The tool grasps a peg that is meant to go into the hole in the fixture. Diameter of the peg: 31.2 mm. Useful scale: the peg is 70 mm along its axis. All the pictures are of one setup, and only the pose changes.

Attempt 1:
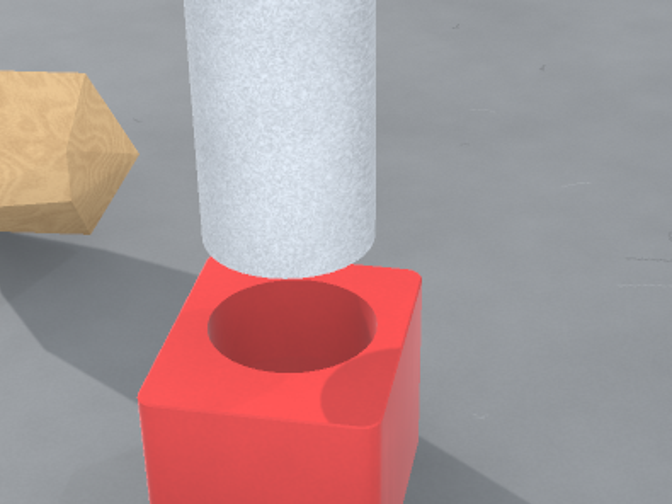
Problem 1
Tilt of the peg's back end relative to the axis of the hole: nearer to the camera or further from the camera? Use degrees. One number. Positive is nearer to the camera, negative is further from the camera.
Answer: 0
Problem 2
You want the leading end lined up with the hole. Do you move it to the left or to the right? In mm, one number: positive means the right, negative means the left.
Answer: 0
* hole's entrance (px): (292, 324)

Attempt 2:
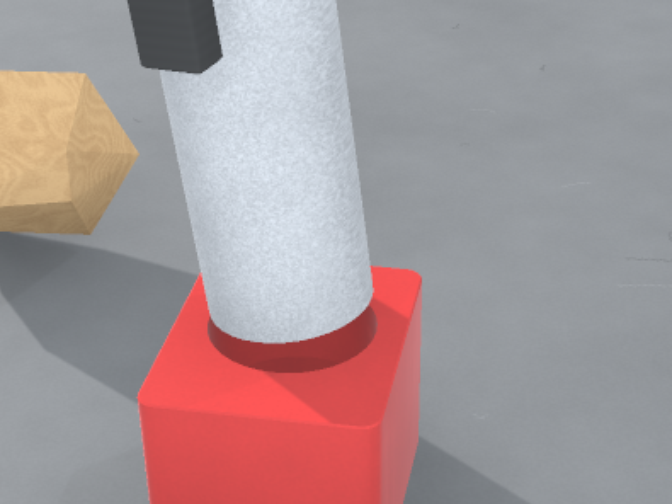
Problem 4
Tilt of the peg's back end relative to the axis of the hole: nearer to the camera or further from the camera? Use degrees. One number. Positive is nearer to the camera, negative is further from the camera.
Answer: -1
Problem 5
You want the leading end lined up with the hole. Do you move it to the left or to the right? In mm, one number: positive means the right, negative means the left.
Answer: 0
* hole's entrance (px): (292, 324)

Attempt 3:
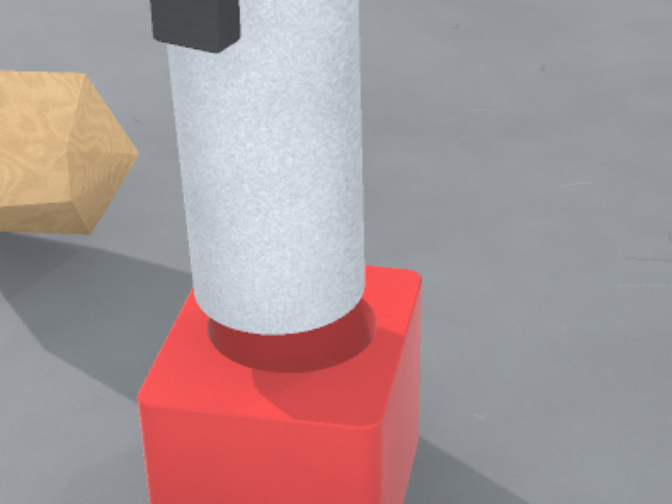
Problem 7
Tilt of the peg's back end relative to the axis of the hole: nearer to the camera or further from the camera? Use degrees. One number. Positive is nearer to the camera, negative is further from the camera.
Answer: 2
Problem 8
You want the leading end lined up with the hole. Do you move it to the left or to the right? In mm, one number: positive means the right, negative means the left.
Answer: 2
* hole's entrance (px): (292, 324)

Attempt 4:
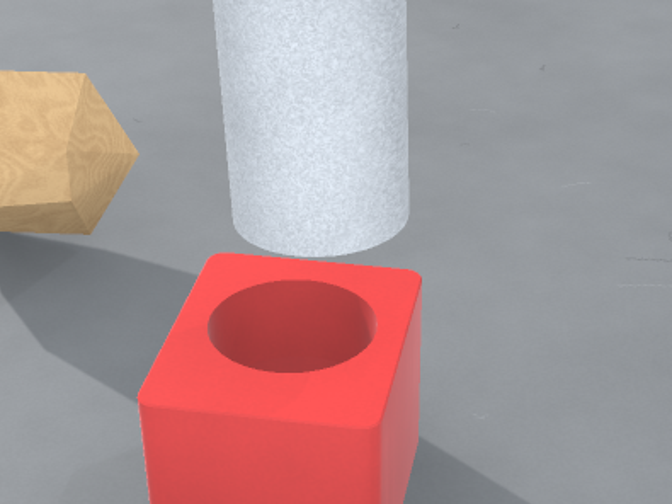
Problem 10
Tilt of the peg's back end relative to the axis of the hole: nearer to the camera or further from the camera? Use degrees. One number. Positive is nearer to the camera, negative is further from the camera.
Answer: -2
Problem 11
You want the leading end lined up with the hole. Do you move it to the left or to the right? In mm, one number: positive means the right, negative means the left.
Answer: -6
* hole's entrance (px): (292, 324)

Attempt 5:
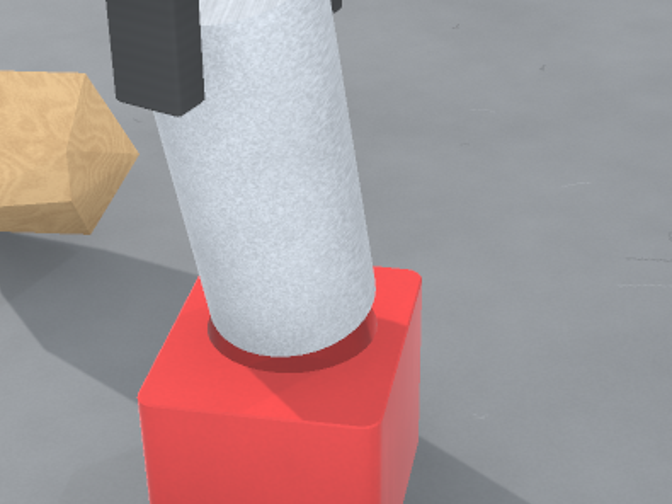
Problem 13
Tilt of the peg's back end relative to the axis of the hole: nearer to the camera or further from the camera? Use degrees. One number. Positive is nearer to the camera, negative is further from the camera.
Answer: 12
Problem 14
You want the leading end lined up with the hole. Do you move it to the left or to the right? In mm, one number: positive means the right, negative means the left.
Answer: 0
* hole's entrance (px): (292, 324)

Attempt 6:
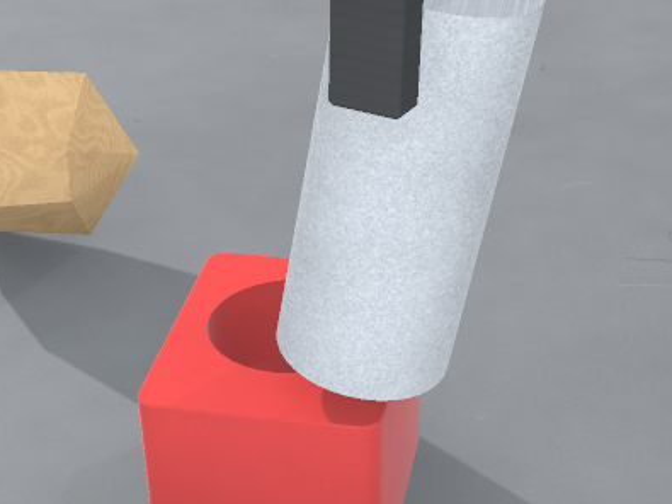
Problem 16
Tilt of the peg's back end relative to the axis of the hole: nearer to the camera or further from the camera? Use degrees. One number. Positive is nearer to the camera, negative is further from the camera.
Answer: 2
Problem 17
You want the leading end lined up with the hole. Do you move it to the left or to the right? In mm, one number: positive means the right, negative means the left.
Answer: -13
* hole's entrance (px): (292, 324)

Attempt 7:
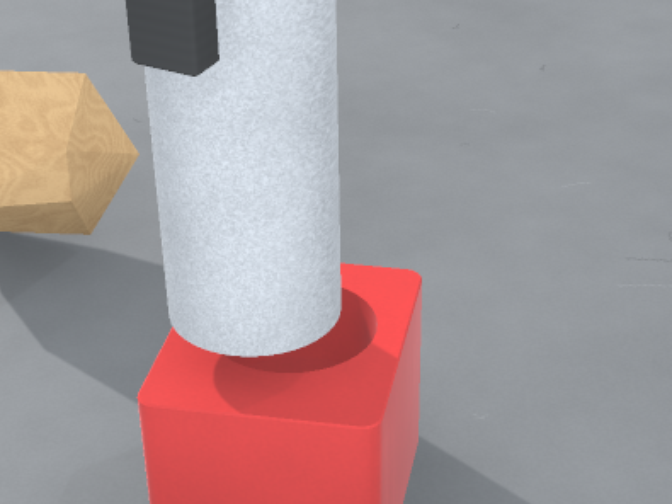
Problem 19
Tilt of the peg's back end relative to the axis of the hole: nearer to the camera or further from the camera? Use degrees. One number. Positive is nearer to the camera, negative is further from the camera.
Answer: 0
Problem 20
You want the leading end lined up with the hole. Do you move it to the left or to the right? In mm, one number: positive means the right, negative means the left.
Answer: 7
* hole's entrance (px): (292, 324)

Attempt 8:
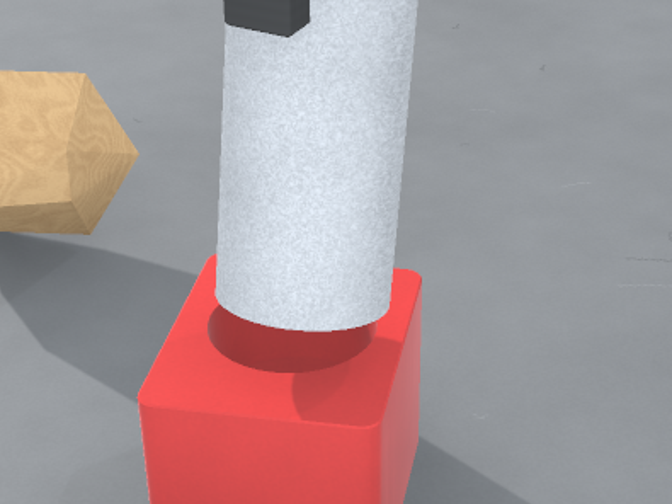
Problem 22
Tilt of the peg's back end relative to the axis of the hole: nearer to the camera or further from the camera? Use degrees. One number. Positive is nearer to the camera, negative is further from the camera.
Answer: -11
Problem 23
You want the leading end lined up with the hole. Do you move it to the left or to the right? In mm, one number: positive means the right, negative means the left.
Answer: -2
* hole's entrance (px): (292, 324)
